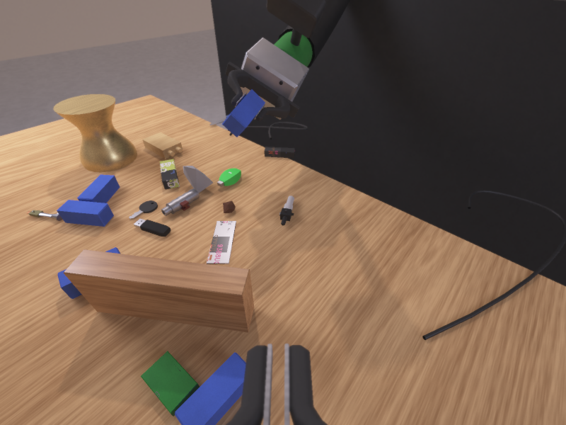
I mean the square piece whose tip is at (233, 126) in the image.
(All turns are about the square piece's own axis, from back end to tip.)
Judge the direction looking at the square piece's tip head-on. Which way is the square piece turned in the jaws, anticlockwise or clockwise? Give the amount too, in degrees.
Clockwise, 15 degrees
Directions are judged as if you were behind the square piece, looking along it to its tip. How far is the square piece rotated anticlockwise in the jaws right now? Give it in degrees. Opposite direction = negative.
15
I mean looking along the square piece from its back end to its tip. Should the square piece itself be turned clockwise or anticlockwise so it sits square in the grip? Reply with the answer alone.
Clockwise
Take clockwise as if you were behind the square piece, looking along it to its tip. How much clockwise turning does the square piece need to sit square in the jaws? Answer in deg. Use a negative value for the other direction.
15
